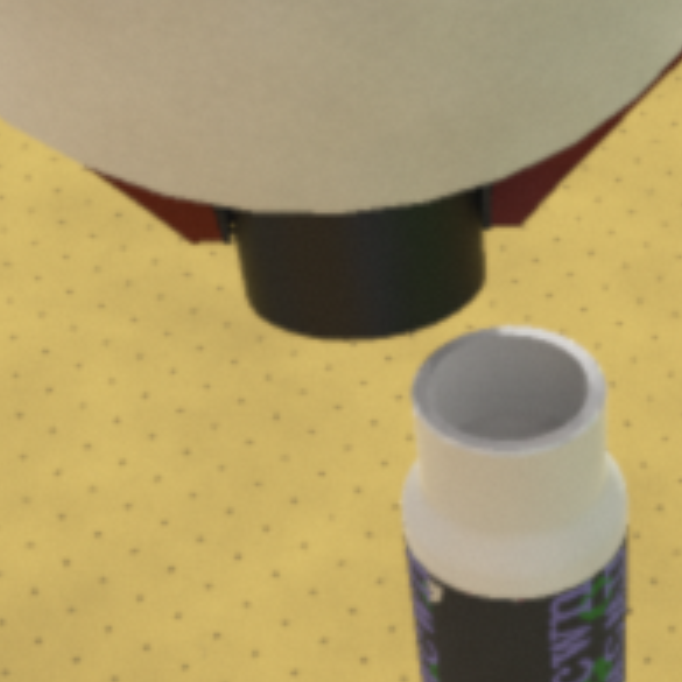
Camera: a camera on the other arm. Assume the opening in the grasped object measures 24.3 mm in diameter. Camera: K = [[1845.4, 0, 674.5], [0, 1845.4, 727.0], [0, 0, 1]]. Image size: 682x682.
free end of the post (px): (509, 386)
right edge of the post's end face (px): (602, 380)
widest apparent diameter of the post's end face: 187 px
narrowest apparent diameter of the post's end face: 124 px
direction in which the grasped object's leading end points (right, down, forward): [0.02, 0.74, 0.67]
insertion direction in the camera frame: [-0.03, 0.62, 0.78]
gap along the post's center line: 8.1 mm
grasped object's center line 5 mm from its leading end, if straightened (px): (362, 245)
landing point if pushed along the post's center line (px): (373, 335)
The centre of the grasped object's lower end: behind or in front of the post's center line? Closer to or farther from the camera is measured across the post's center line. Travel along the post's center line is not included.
behind
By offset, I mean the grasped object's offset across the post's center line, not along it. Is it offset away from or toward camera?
Away
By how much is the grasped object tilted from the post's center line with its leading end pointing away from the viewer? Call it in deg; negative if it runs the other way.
-9
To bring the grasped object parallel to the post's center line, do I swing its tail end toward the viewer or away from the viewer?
toward
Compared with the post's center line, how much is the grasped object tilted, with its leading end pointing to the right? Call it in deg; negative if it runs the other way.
+1
